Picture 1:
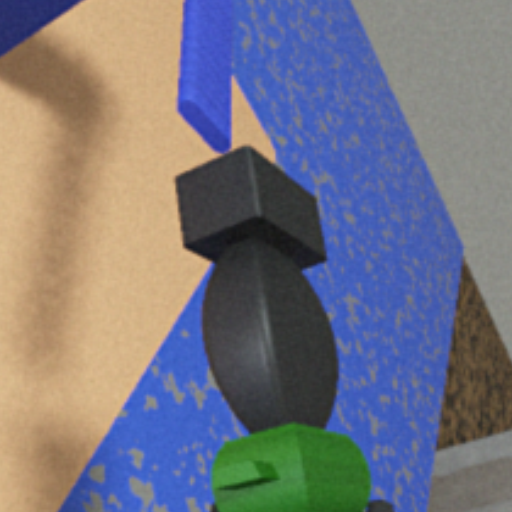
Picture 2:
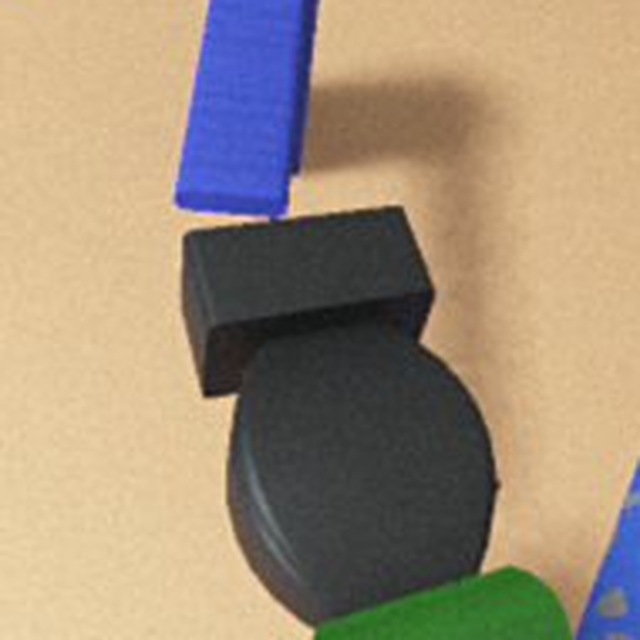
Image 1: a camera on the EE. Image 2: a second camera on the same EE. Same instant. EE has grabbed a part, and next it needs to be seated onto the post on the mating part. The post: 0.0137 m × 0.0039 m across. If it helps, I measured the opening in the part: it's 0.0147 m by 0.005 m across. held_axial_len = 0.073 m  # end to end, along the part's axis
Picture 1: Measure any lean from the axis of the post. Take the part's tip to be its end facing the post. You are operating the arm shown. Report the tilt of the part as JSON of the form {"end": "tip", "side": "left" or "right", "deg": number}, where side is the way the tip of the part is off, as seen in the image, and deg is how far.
{"end": "tip", "side": "left", "deg": 8}
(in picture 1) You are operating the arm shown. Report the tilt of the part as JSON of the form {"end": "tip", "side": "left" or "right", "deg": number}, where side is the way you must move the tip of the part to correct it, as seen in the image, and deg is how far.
{"end": "tip", "side": "right", "deg": 8}
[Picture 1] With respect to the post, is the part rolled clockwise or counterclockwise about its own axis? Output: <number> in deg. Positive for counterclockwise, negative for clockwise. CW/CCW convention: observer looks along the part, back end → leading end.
-1
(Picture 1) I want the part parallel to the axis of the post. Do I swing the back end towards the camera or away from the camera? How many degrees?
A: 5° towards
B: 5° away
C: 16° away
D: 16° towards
D
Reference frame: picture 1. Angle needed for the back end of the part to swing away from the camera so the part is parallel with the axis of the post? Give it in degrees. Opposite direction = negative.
-16
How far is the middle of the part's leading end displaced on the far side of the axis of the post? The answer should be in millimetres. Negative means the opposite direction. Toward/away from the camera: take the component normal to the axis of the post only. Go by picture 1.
3.7
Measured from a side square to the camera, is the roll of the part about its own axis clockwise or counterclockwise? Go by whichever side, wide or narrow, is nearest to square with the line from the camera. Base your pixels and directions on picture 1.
Counterclockwise
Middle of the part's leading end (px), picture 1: (248, 187)
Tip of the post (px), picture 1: (204, 127)
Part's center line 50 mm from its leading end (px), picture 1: (294, 469)
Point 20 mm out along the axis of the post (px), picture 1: (202, 209)
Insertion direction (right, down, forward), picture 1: [-0.05, -0.83, 0.56]
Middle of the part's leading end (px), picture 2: (292, 255)
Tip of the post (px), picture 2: (231, 204)
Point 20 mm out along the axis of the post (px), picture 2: (214, 334)
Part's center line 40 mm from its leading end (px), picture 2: (392, 569)
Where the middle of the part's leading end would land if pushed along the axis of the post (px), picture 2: (297, 188)
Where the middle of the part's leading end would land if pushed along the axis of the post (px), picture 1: (248, 145)
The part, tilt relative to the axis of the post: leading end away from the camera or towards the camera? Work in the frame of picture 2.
Towards
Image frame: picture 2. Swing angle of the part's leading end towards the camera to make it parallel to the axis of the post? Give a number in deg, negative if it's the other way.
-2
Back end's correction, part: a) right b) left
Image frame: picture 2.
b
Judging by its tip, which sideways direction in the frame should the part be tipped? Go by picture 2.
Right
